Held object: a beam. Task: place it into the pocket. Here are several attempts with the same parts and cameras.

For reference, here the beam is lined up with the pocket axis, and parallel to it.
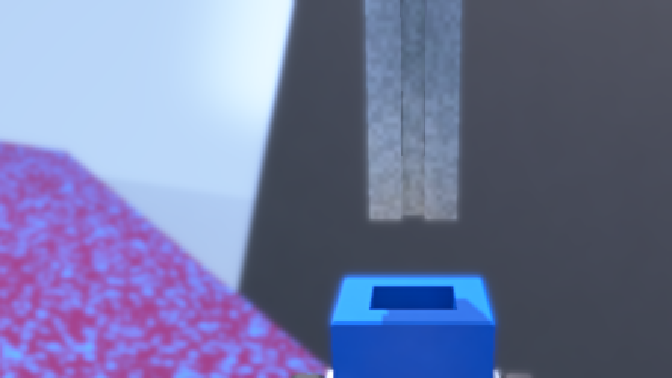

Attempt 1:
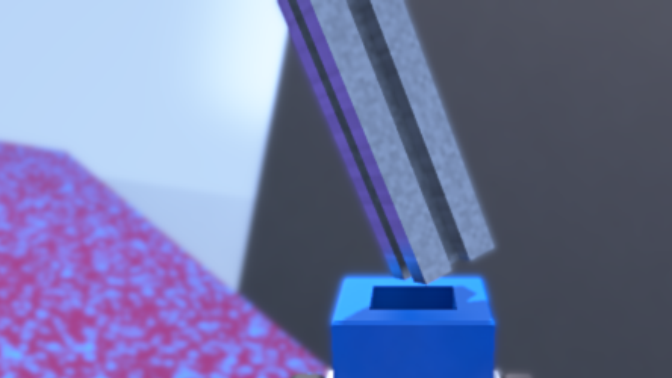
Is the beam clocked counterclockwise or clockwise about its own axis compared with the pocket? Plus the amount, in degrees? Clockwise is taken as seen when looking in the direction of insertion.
26 degrees counterclockwise
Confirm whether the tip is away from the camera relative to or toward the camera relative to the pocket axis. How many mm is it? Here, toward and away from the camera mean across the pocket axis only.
1.0 mm away
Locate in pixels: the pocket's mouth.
(413, 297)
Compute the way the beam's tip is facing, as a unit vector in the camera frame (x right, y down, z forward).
[0.37, 0.86, 0.36]

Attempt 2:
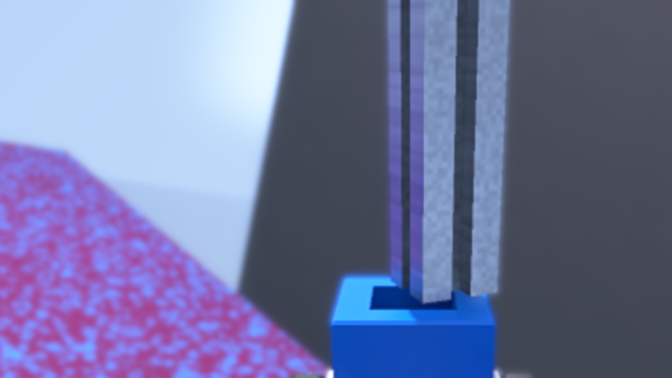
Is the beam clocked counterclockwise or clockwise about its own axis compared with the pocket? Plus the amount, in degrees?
24 degrees counterclockwise
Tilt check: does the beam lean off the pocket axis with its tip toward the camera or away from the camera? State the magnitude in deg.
0 degrees
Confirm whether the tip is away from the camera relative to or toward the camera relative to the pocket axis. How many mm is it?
0.4 mm away
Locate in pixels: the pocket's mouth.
(413, 297)
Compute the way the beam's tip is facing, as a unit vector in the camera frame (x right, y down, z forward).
[0.00, 0.92, 0.40]

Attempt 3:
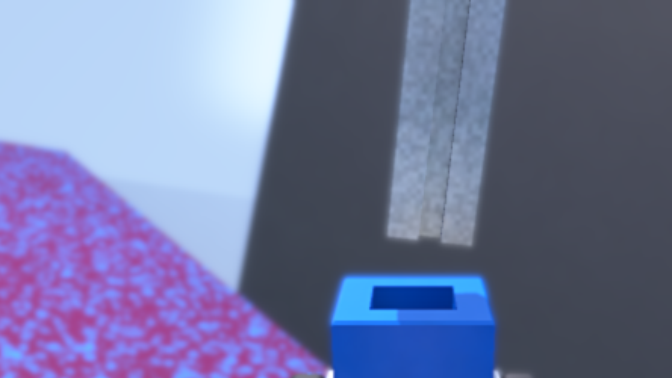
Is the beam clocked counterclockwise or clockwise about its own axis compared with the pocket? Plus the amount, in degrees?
1 degree clockwise
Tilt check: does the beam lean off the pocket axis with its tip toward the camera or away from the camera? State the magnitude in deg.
2 degrees toward
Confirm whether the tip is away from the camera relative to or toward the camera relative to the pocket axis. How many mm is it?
0.7 mm away
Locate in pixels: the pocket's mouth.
(413, 297)
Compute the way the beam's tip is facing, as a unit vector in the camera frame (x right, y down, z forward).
[-0.11, 0.93, 0.36]

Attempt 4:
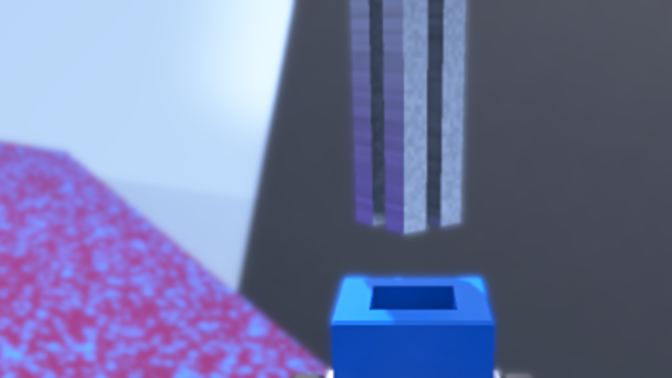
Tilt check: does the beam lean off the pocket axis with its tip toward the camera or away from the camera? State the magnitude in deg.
0 degrees
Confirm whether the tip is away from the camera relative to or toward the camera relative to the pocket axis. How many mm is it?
11.1 mm away
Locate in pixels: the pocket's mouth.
(413, 297)
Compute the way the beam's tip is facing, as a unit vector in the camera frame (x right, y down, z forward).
[0.00, 0.92, 0.39]

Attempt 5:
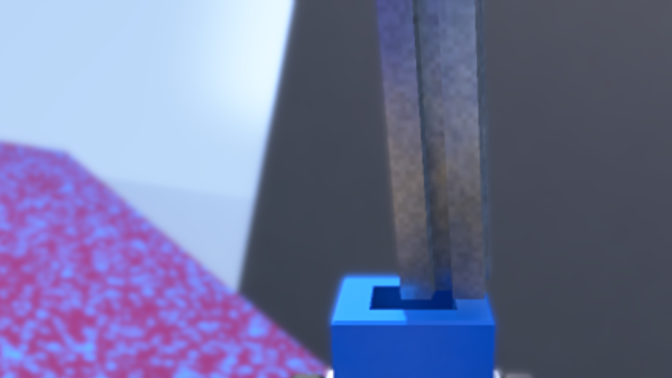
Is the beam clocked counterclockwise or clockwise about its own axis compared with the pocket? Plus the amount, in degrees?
10 degrees clockwise
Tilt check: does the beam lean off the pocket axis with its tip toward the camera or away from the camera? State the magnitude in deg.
6 degrees away
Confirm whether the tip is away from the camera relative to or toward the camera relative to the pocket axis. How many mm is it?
0.3 mm away
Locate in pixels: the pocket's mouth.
(413, 297)
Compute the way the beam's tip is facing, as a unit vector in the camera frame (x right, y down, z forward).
[0.07, 0.88, 0.48]

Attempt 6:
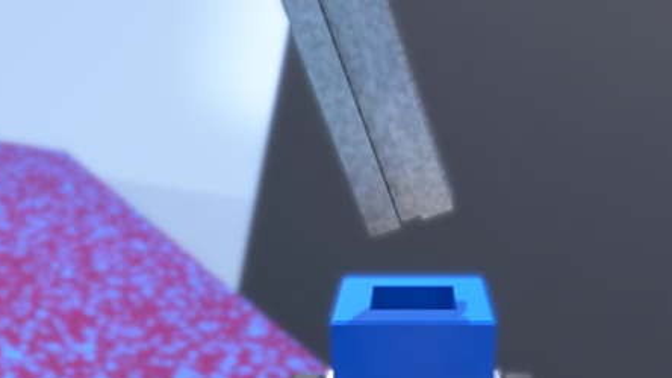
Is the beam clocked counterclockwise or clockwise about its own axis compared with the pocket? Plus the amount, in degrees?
2 degrees clockwise
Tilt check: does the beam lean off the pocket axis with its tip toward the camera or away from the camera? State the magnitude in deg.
1 degree away
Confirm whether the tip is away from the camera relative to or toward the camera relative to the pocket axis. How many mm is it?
0.0 mm
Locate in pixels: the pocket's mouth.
(413, 297)
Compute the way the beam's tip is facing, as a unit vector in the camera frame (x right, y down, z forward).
[0.34, 0.86, 0.38]

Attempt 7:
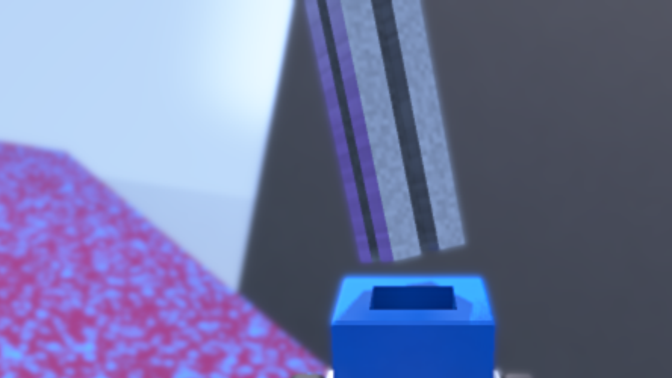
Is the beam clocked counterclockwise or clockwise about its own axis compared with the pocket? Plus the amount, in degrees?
29 degrees counterclockwise
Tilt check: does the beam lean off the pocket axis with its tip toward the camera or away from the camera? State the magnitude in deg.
10 degrees toward
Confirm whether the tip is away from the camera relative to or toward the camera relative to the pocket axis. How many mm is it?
2.6 mm away
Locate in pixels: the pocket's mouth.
(413, 297)
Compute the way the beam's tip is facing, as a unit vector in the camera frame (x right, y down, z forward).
[0.20, 0.96, 0.22]
